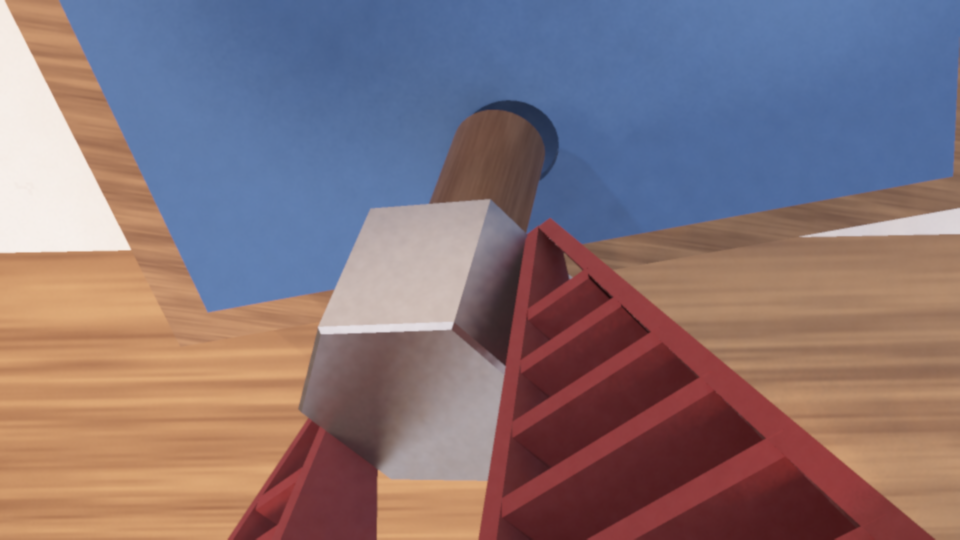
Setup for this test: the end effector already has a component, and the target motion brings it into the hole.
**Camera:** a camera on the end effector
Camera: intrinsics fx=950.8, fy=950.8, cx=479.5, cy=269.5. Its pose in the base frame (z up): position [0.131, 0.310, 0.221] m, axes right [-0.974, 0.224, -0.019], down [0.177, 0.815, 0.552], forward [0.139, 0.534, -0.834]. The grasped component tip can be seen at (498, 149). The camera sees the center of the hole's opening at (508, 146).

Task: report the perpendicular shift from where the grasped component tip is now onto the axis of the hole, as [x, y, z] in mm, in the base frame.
[-1.1, 1.7, 0.0]
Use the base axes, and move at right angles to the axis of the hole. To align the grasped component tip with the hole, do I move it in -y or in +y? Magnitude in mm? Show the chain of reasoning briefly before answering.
Move right ≈ 1.4 mm, along [-0.98, 0.21, 0.00]
Move away from the camera ≈ 1.4 mm, along [0.21, 0.98, 0.00]
y: 1.4 × 0.21 + 1.4 × 0.98 = 1.7 mm
Answer: +y, 1.7 mm
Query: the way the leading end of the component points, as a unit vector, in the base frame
[-0.20, -0.11, -0.97]
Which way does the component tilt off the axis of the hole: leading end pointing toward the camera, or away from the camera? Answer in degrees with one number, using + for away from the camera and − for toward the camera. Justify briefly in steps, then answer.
Leading end at (498, 149)
30 mm back along its center line: (452, 299)
If it were straight, that would be at (498, 270)
The difference has a component of 33.4 px away from the camera
At about 7.31 px/mm, that's 33.4 / 7.31 = 4.6 mm
Its rear end leans asin(4.6 / 30) = 9° that way, so its leading end points toward the camera
Answer: -9
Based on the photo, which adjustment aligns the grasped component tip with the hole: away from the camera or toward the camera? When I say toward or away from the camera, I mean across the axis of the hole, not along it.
away
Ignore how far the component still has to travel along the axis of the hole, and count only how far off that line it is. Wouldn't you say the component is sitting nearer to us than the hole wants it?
Yes
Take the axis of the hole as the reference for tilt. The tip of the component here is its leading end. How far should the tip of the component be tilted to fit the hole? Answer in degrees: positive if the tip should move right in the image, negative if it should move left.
-10°
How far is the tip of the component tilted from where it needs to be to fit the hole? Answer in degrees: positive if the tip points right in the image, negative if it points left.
+10°
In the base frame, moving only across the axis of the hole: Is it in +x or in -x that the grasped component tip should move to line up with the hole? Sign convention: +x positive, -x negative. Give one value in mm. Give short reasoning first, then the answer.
Move right ≈ 1.4 mm, along [-0.98, 0.21, 0.00]
Move away from the camera ≈ 1.4 mm, along [0.21, 0.98, 0.00]
x: 1.4 × -0.98 + 1.4 × 0.21 = -1.1 mm
Answer: -1.1
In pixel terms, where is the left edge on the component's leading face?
(453, 145)
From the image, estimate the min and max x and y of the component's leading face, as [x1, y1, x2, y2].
[453, 109, 544, 186]
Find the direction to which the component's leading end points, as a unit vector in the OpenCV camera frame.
[0.19, -0.66, 0.72]
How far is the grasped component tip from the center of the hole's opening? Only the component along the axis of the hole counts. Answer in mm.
3.8 mm
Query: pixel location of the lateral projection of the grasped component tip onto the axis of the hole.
(508, 158)
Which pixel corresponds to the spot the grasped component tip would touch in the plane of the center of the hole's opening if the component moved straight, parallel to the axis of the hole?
(498, 137)
